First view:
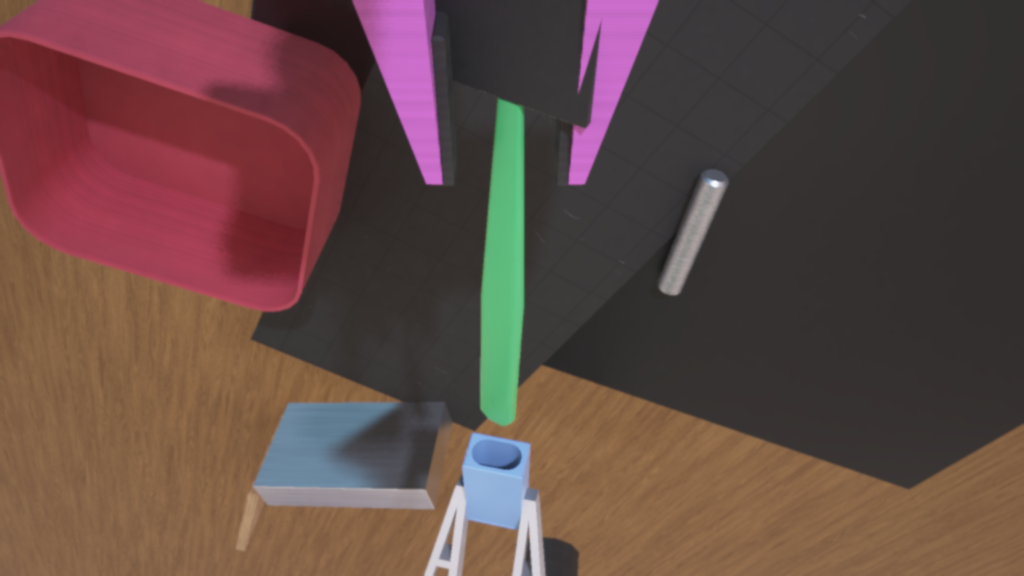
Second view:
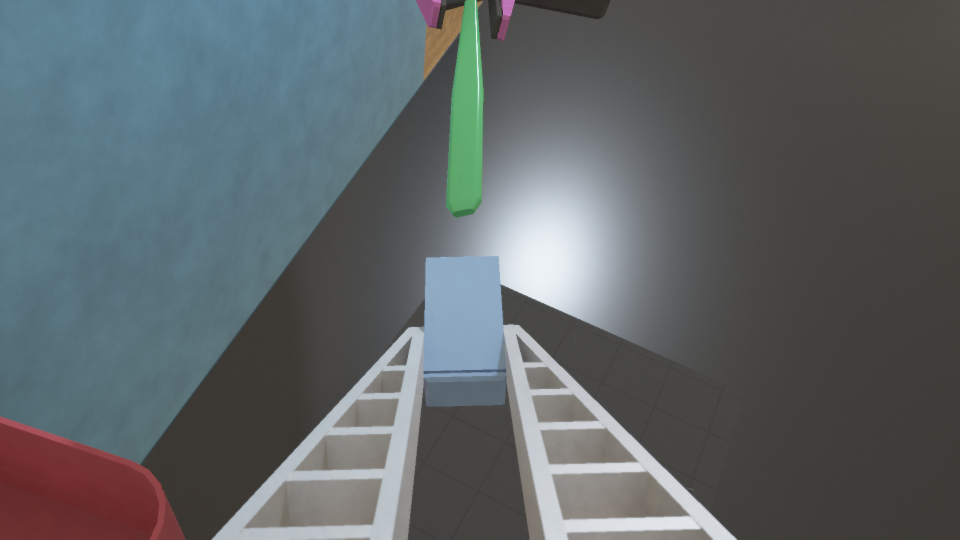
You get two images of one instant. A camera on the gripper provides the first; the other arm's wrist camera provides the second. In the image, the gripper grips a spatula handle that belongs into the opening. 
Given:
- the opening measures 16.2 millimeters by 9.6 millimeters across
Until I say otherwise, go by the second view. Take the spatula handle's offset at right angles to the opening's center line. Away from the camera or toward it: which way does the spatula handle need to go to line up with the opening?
away
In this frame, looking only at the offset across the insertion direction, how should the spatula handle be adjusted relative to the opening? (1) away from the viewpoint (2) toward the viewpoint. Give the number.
1
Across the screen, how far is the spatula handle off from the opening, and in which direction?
1 mm to the right
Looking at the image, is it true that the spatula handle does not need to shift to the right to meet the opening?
Yes
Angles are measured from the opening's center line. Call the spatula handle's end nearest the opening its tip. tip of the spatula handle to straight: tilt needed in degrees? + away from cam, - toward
-2°
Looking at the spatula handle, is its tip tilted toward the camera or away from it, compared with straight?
away
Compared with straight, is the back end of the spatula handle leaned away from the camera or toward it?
Toward the camera
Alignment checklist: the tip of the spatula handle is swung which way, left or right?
left
